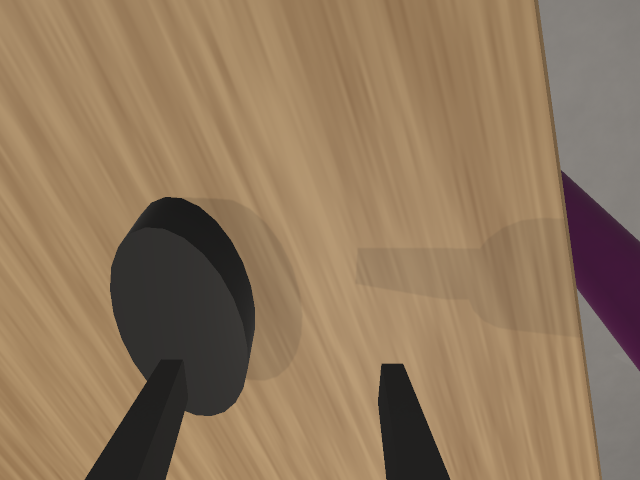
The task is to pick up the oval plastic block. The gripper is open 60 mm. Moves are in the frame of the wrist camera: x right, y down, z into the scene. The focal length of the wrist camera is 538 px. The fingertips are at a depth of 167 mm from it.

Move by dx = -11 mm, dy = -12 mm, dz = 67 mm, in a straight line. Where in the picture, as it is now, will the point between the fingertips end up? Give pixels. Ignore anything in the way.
(268, 311)

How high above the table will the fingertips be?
13 mm

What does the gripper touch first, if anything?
The oval plastic block
